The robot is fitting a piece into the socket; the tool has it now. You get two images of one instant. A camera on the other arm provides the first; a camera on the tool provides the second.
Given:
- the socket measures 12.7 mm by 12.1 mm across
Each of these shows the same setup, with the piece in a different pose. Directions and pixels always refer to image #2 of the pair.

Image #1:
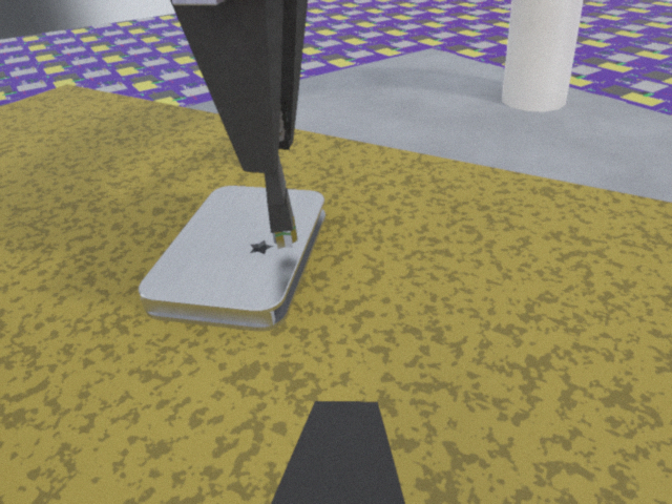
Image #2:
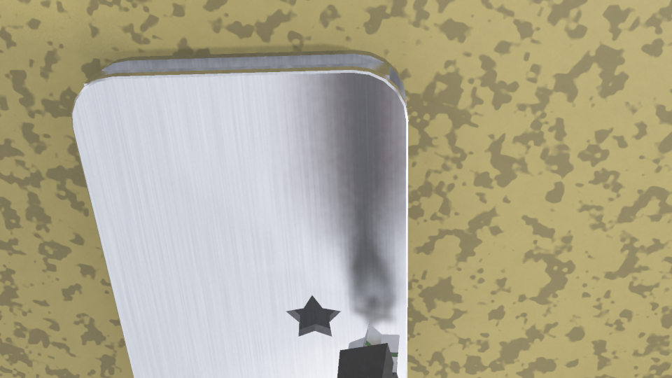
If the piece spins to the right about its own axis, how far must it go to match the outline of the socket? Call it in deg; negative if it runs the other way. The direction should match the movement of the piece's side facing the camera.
14

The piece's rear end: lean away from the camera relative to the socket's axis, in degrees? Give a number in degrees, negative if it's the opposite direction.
-5

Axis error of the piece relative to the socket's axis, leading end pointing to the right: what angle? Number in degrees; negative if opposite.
5

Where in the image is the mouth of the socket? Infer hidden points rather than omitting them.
[313, 318]

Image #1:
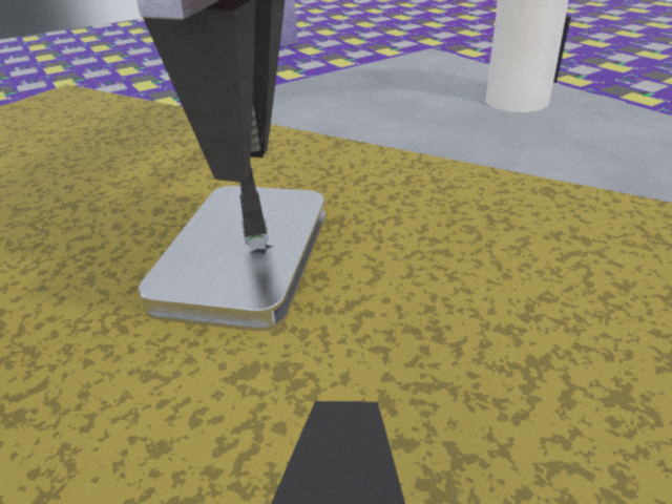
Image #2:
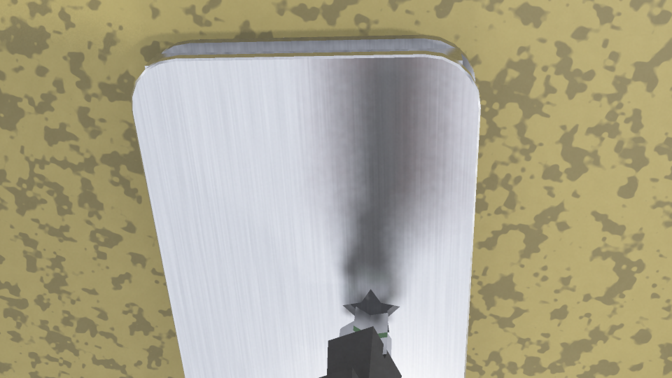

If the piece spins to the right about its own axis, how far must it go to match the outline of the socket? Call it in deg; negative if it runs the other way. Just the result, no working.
24

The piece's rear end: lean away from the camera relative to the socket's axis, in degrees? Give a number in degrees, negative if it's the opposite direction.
0

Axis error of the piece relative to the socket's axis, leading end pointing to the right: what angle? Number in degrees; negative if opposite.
0

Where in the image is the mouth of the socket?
[371, 313]
